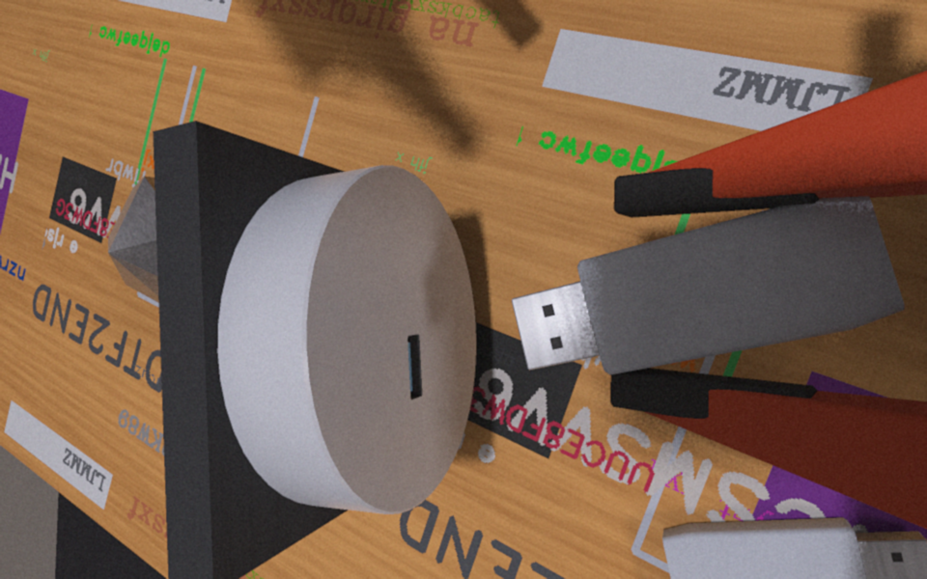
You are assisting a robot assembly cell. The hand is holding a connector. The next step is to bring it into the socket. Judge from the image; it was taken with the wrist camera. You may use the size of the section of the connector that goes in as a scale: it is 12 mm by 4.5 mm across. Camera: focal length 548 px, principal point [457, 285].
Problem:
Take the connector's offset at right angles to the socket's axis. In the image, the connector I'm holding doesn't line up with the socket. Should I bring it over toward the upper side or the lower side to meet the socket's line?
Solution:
lower
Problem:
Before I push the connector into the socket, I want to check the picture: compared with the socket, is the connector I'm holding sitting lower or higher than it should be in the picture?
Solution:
higher
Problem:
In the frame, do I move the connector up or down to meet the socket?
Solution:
down
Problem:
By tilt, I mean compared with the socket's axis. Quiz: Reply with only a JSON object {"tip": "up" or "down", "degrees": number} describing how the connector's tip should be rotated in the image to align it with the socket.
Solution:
{"tip": "up", "degrees": 11}
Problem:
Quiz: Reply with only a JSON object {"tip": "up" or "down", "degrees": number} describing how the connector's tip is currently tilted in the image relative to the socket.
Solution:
{"tip": "down", "degrees": 11}
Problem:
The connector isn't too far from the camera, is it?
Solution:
No, it isn't.
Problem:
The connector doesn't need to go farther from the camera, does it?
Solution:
Yes, it does.
